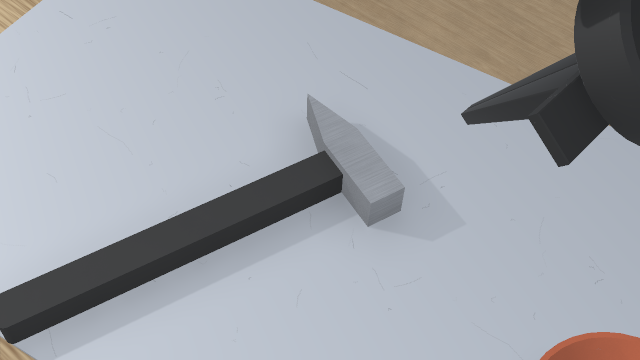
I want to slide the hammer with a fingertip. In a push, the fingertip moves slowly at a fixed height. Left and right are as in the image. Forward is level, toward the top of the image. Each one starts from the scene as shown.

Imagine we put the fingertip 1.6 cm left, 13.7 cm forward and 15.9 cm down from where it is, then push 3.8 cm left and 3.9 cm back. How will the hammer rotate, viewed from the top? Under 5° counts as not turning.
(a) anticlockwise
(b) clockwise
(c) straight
c

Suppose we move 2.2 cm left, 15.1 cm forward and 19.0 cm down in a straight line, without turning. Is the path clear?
No.
